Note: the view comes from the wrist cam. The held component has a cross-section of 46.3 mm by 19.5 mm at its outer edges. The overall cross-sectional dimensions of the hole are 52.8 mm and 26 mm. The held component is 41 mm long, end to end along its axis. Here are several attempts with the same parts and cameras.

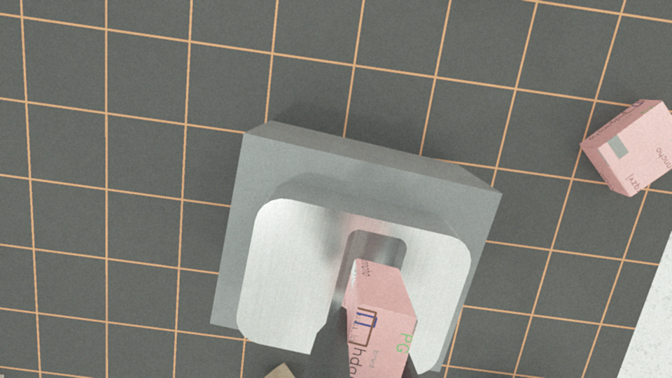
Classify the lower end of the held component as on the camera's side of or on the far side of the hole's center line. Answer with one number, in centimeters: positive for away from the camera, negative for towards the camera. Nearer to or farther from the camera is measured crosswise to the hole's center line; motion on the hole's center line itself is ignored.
0.62
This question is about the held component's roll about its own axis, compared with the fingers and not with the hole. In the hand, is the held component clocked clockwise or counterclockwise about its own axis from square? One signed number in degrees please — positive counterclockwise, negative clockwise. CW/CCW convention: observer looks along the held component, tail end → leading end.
23.8
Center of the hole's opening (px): (364, 288)

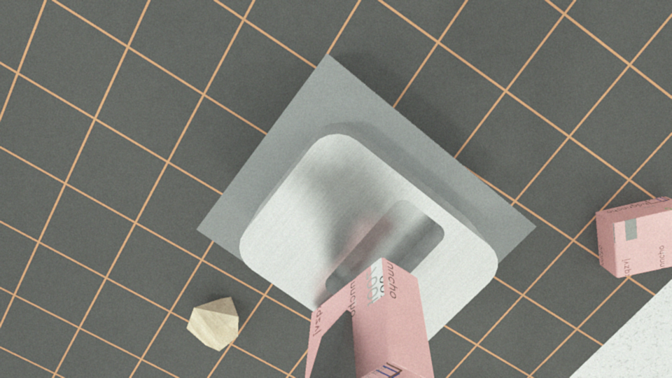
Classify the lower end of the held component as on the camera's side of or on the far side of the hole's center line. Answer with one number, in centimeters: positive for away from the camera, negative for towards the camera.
1.14
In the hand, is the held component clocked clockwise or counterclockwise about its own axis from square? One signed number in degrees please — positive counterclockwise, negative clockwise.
-1.4
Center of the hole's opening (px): (383, 260)

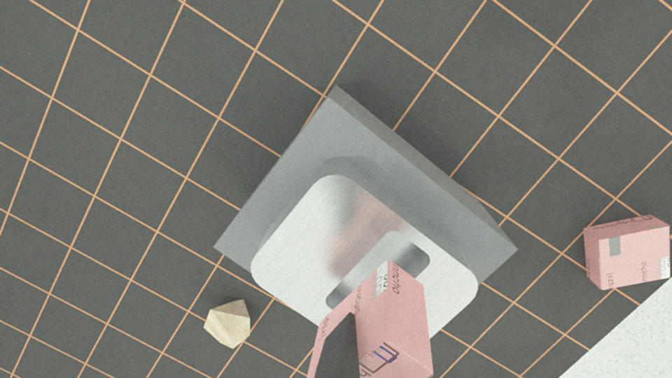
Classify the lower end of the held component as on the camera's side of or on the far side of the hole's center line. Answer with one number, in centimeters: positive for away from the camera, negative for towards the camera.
-0.43
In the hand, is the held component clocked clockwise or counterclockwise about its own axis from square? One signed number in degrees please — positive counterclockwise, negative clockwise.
0.1
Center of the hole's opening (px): (376, 281)

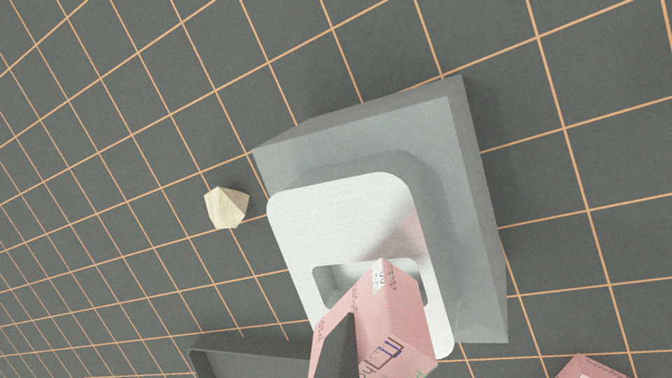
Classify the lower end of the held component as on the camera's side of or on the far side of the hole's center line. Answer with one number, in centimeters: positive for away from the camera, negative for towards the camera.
-0.47
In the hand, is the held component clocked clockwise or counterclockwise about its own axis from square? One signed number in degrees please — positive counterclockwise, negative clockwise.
1.0
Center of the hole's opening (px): (367, 286)

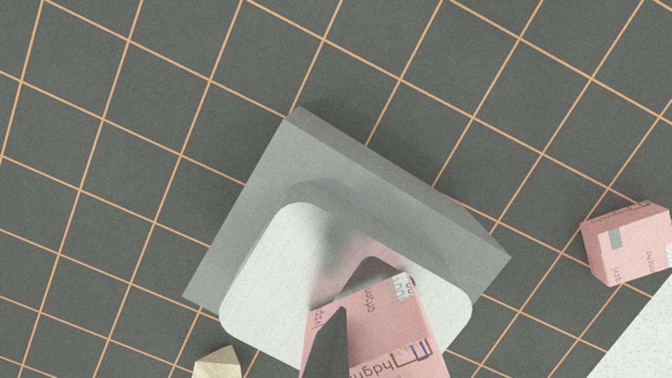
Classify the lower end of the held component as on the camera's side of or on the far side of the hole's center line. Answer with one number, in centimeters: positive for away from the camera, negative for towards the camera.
-0.32
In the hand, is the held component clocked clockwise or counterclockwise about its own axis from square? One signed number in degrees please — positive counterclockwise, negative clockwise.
-25.7
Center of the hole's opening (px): (359, 314)

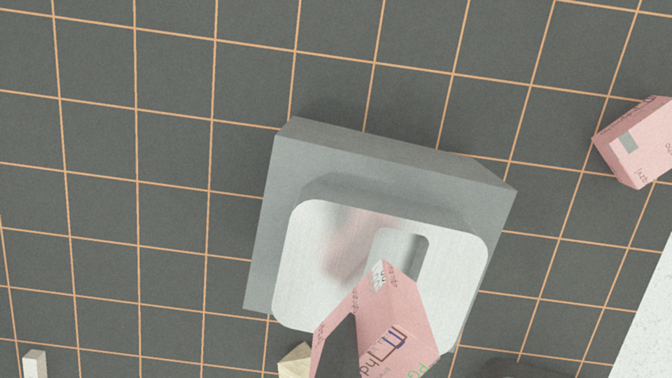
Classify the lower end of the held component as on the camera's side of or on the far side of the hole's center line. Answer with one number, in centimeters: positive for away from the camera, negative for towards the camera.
-0.36
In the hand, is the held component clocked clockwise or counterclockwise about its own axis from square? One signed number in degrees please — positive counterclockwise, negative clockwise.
0.0
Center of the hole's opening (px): (389, 280)

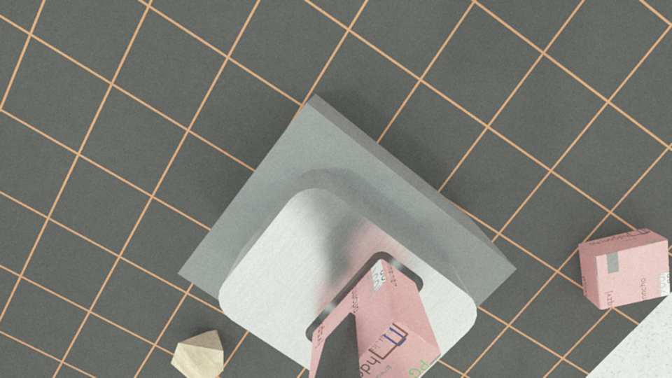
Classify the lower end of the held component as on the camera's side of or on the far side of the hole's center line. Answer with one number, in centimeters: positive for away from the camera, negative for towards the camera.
0.00
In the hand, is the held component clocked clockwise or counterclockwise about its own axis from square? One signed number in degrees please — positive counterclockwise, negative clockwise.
0.0
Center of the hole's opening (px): (363, 309)

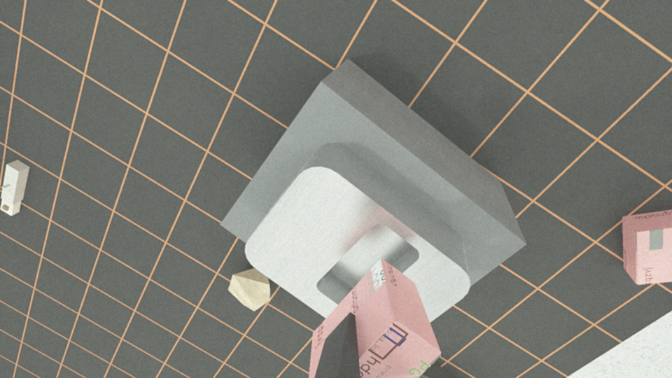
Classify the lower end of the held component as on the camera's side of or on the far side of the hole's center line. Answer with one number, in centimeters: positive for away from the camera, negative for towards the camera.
0.03
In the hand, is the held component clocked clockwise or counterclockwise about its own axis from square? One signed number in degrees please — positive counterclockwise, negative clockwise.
0.0
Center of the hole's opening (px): (365, 271)
